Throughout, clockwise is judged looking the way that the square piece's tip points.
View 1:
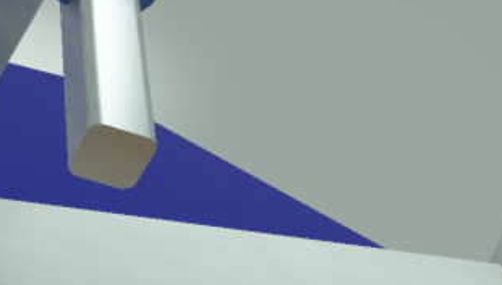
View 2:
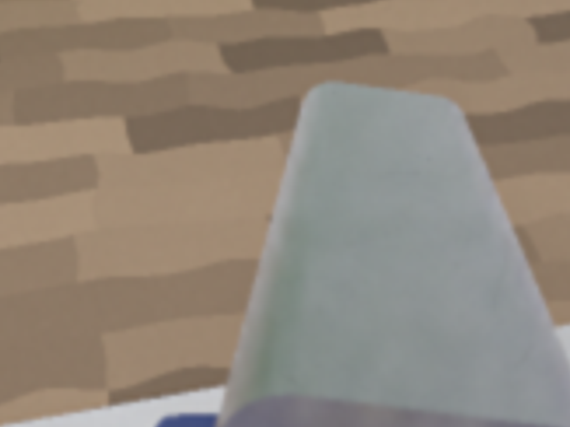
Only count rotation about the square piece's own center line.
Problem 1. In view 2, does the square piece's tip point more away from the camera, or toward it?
Away
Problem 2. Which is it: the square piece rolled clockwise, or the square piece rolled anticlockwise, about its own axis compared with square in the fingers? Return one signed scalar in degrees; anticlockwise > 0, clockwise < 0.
-8
